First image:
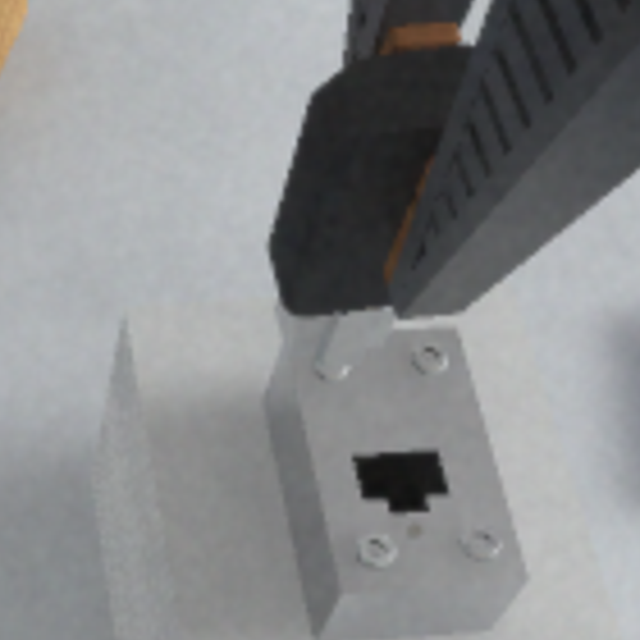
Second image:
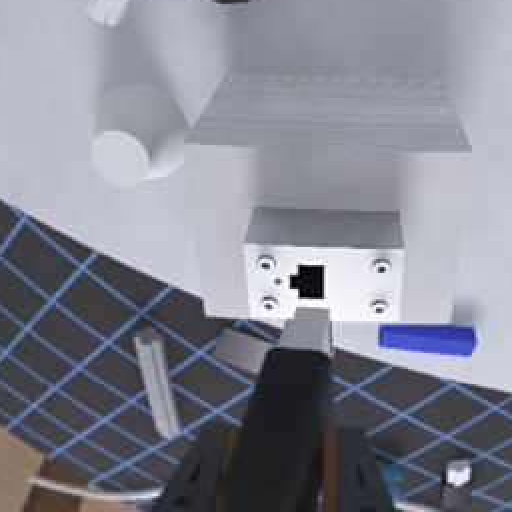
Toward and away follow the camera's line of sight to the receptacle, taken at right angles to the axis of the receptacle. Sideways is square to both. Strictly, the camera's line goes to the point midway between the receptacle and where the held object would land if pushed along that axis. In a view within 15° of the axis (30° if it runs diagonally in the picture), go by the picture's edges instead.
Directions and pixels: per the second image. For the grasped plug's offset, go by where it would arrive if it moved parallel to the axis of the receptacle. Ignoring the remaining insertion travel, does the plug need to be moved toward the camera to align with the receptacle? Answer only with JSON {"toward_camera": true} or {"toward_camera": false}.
{"toward_camera": false}

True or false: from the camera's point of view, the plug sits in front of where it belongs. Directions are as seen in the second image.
True

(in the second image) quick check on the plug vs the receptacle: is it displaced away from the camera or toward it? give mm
toward the camera, 17.1 mm

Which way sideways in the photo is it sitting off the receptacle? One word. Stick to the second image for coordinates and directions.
right

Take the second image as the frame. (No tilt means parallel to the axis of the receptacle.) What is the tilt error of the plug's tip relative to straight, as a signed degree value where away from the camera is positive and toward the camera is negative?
+3.0°

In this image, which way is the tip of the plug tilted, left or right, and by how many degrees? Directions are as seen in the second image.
Right, 6.3 degrees
